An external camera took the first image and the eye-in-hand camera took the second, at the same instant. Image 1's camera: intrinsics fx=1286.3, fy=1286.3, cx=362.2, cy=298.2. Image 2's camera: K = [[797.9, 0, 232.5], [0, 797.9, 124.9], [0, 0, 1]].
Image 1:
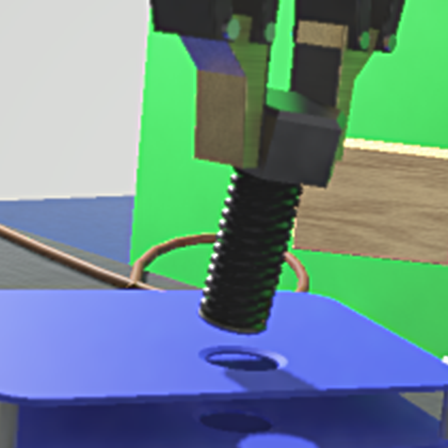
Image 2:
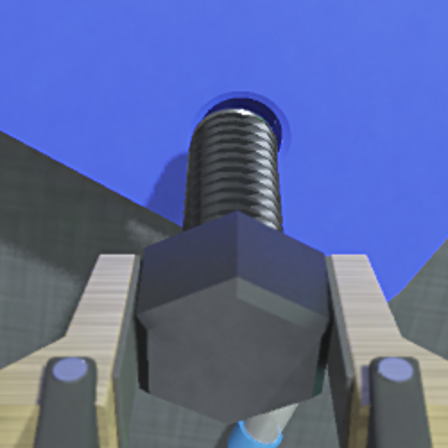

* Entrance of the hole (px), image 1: (242, 357)
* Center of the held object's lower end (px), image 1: (231, 321)
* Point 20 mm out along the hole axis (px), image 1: (250, 286)
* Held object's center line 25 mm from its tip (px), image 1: (253, 235)
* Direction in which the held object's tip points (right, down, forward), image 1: [-0.26, 0.92, 0.30]
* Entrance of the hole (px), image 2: (240, 138)
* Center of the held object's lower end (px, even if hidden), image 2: (233, 142)
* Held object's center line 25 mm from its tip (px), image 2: (232, 215)
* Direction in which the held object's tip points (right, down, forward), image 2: [0.00, -0.57, 0.82]
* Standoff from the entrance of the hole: 9.7 mm
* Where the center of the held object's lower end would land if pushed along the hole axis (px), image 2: (233, 124)
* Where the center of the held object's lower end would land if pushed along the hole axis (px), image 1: (228, 356)
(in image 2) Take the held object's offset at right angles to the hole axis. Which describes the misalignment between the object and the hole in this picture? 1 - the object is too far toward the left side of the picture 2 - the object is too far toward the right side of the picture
1
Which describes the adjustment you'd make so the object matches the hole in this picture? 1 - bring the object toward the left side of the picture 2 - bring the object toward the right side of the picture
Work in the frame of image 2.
2
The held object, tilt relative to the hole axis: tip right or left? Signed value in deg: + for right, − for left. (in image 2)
0
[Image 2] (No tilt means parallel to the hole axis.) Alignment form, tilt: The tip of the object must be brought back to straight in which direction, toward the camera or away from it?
The tip must be brought back 10° away from the camera.
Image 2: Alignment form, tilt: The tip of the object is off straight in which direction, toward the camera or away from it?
The tip is off straight by 10° toward the camera.
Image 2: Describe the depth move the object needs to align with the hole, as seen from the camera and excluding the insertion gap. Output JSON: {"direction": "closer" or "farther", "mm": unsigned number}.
{"direction": "farther", "mm": 3.6}
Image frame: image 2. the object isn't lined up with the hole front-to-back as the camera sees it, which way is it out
forward, toward the camera
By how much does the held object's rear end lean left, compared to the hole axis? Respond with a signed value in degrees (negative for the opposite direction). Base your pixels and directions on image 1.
-8
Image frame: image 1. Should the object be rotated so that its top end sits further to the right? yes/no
no
